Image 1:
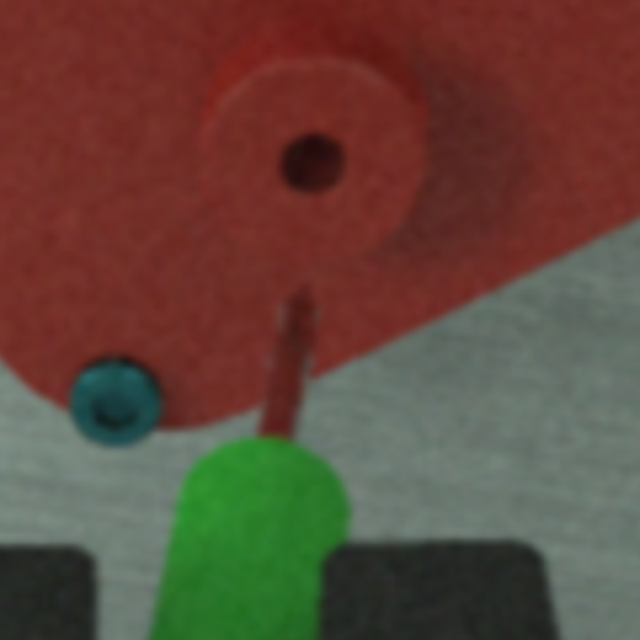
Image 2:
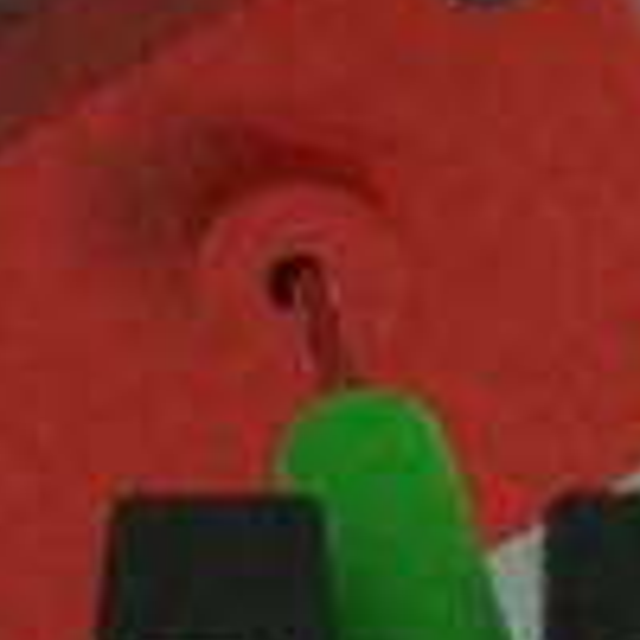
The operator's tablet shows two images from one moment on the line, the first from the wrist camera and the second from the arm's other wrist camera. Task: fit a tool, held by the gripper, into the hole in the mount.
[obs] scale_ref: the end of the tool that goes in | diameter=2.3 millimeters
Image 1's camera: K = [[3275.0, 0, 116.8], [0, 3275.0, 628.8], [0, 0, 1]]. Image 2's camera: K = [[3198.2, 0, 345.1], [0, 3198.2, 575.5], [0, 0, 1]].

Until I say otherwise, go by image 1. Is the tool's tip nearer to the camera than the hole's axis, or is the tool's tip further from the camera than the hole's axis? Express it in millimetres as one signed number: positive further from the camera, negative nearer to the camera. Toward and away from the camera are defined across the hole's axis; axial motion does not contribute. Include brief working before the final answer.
Image 1: leading end at x=304, y=285, hole at x=313, y=165
Image 2: leading end at x=306, y=266, hole at x=296, y=284
Let g be the gap along the axis, d the offset away from image 1's camera, and s the offset to the right in image 1
s ≈ -0.4 mm
In image 1 it looks 7.0 mm out along the axis: 0.43 g + 0.9 d = 7.0
In image 2 it looks -1.0 mm out along the axis: 0.45 g - 0.89 d - 0.07 s = -1.0
Solving: g = 6.7 mm, d = 4.6 mm
Answer: 4.6
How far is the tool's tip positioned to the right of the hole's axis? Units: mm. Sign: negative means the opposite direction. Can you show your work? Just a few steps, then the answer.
Leading end at x=304, y=285, hole at x=313, y=165
Gap along the axis ≈ 6.7 mm
Pushed straight in, it lands at x=305, y=234
Its miss has a component of 6.1 px to the left
Scale that way ≈ 16.62 px/mm
Offset = 6.1 / 16.62 = 0.4 mm
Answer: -0.4
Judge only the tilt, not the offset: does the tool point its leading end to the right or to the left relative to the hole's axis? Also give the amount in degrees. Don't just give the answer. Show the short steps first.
Leading end at x=304, y=285
30 mm back along its center line: x=255, y=561
If it were straight, that would be at x=296, y=555
The difference has a component of 41.4 px to the left
At about 19.48 px/mm, that's 41.4 / 19.48 = 2.1 mm
Its tail end leans asin(2.1 / 30) = 4° that way, so its leading end points to the right
Answer: Right, 4 degrees
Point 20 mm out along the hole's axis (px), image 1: x=309, y=323
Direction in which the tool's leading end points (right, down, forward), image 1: [0.13, -0.56, 0.82]
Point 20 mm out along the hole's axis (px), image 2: x=313, y=439
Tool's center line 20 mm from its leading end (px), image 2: x=350, y=420
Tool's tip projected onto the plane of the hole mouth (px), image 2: x=301, y=218
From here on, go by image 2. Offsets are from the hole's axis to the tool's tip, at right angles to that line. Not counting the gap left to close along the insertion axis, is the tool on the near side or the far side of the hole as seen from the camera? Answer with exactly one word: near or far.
near
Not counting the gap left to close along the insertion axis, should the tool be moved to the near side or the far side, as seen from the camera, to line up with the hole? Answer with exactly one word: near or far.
far
